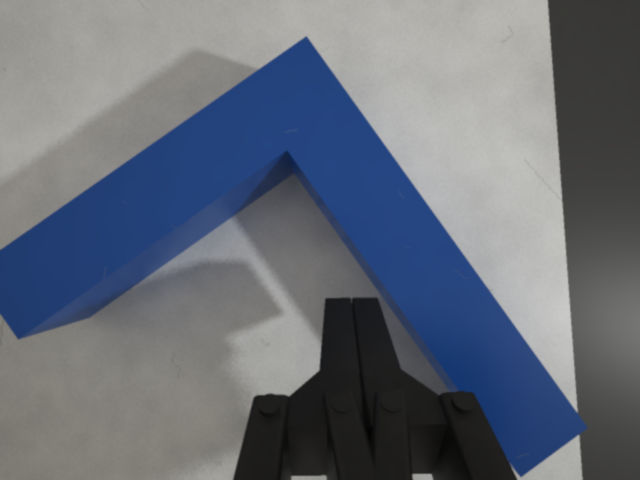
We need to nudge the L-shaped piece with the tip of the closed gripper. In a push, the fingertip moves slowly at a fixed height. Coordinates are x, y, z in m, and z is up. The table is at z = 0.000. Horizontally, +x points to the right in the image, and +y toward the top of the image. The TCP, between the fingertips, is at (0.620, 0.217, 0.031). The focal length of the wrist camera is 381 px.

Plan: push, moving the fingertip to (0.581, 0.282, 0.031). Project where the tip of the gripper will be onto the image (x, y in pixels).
(224, 111)

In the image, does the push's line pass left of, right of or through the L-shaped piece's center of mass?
Through it

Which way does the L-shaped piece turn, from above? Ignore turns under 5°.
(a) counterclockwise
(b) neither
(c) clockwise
b

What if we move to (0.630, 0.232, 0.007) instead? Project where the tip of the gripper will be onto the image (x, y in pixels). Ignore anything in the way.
(371, 268)
